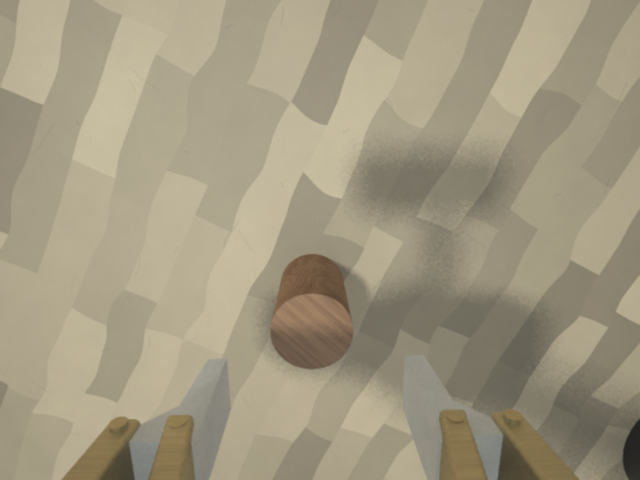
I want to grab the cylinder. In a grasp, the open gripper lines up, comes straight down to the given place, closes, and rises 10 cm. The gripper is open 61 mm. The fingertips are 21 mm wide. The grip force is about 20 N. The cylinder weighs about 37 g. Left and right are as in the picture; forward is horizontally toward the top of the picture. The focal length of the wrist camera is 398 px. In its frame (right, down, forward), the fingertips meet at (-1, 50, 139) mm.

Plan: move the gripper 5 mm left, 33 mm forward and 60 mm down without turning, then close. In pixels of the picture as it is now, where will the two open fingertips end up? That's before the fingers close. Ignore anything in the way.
(240, 246) and (369, 245)

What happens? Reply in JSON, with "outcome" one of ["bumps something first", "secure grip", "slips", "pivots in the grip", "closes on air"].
{"outcome": "closes on air"}

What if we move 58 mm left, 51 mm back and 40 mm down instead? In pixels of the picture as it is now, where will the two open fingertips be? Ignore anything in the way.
(129, 430) and (257, 427)

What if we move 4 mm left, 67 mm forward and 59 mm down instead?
(239, 174) and (374, 173)

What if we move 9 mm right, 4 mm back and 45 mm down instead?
(268, 332) and (400, 330)

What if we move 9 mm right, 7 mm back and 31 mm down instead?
(265, 355) and (407, 352)
